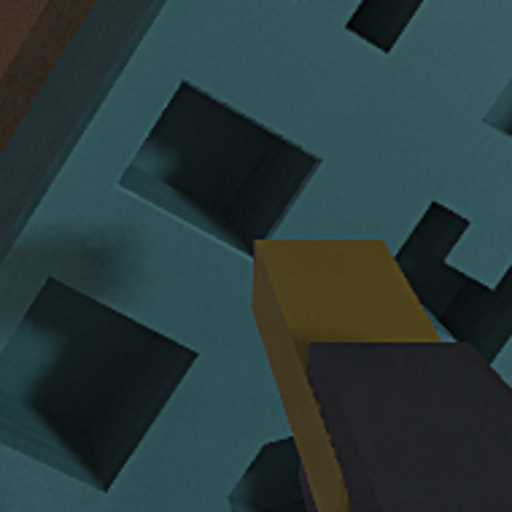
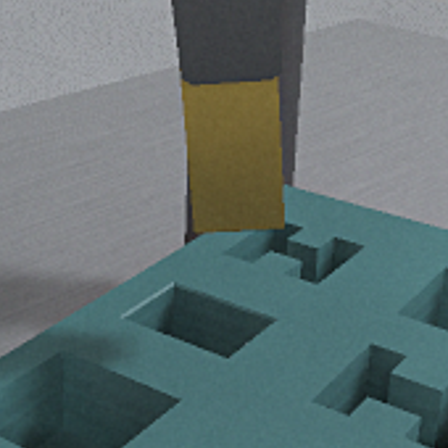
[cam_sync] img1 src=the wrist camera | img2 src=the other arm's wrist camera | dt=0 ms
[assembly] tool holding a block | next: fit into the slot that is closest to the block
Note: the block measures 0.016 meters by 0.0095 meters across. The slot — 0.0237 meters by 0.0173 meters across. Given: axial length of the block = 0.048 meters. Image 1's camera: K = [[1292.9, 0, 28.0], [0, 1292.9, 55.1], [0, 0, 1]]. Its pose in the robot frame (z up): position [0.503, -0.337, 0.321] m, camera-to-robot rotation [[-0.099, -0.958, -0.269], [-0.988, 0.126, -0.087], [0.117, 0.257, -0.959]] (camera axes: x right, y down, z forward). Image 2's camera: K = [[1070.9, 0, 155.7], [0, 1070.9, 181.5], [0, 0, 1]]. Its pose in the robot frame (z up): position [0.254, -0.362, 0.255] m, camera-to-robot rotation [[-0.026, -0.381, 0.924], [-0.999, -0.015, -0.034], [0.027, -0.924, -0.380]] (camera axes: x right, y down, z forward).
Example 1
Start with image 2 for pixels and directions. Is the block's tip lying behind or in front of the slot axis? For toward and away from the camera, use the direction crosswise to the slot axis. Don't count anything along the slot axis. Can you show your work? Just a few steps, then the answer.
Image 2: tip at (239, 220), slot at (198, 317)
Image 1: tip at (315, 271), slot at (218, 172)
Let g be the gap along the axis, d the offset away from image 2's camera, and s the offset to the right in image 2
s ≈ 6.6 mm
In image 2 it looks 17.8 mm out along the axis: 0.87 g + 0.49 d - 0.01 s = 17.8
In image 1 it looks 17.1 mm out along the axis: 0.42 g - 0.72 d + 0.54 s = 17.1
Solving: g = 23.4 mm, d = -5.1 mm
Final answer: In front

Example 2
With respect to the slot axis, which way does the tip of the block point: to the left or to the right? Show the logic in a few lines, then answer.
Tip at (239, 220)
20 mm back along its center line: (232, 117)
If it were straight, that would be at (246, 114)
The difference has a component of 13.5 px to the left
At about 5.81 px/mm, that's 13.5 / 5.81 = 2.3 mm
Its tail end leans asin(2.3 / 20) = 7° that way, so its tip points to the right
Final answer: Right

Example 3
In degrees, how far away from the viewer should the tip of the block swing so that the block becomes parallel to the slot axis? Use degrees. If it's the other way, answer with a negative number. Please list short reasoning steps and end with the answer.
Tip at (239, 220)
20 mm back along its center line: (232, 117)
If it were straight, that would be at (246, 114)
The difference has a component of 2.2 px toward the viewer
At about 1.86 px/mm, that's 2.2 / 1.86 = 1.2 mm
Its tail end leans asin(1.2 / 20) = 3° that way, so its tip points away from the viewer
Final answer: -3

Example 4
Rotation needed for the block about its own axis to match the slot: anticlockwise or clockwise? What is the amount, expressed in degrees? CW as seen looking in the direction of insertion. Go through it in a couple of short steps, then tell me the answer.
Across its tip, its midline runs from (198, 222) to (281, 218)
Matched to the slot, that would run from (205, 212) to (275, 228)
So it's rolled about 31° anticlockwise
Final answer: Clockwise, 31 degrees

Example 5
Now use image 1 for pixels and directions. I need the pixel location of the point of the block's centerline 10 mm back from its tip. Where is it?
(333, 311)

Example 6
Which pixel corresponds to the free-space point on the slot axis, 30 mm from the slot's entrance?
(283, 258)

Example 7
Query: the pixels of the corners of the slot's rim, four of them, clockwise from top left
(182, 82), (318, 160), (253, 258), (117, 185)

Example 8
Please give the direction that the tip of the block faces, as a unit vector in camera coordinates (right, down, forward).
[0.00, -0.31, 0.95]

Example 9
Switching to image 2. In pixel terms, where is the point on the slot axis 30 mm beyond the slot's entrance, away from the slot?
(205, 173)

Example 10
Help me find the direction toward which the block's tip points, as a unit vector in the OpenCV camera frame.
[0.09, 0.90, 0.42]

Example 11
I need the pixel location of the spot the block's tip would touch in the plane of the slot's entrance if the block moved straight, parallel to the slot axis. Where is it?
(232, 333)

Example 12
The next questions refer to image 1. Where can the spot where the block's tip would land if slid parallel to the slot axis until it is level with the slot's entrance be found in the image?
(261, 203)
